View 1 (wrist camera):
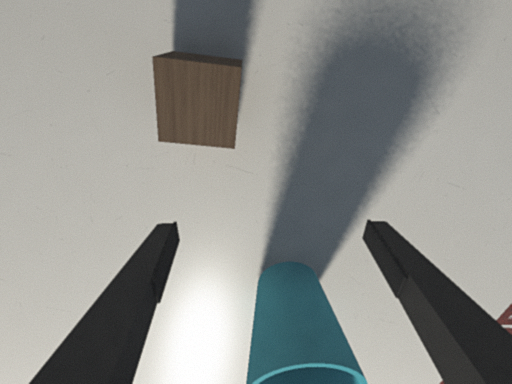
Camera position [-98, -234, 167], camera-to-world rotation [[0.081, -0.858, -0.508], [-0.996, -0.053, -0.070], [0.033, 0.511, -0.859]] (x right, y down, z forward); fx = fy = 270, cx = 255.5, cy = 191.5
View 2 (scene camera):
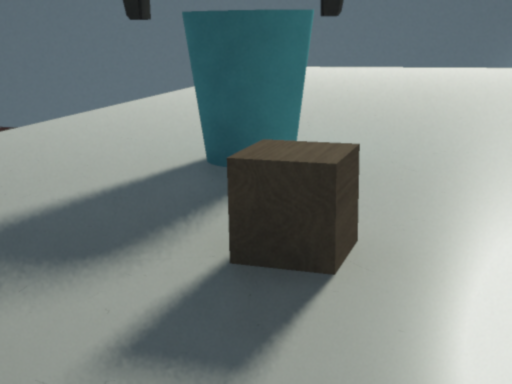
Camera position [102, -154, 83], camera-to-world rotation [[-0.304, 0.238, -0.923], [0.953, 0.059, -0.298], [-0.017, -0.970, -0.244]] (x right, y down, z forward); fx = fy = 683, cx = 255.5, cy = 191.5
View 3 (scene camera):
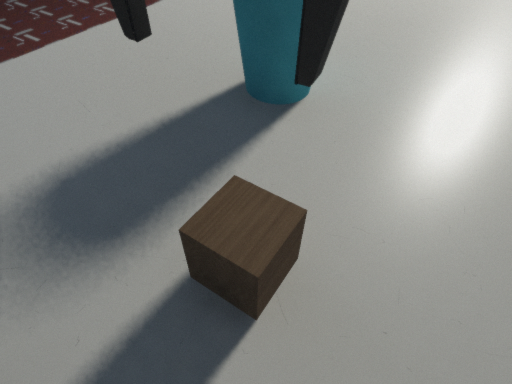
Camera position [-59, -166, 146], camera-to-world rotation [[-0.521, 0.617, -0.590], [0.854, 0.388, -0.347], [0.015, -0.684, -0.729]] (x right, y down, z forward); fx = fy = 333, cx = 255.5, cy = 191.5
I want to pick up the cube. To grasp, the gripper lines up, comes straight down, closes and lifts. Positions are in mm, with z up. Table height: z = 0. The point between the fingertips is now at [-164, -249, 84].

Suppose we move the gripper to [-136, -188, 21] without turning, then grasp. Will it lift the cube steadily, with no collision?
No

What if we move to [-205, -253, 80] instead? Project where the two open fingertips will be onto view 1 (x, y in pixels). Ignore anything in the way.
[195, 291] and [345, 288]

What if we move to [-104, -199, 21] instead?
[90, 38] and [248, 40]

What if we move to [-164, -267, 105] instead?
[223, 272] and [441, 269]
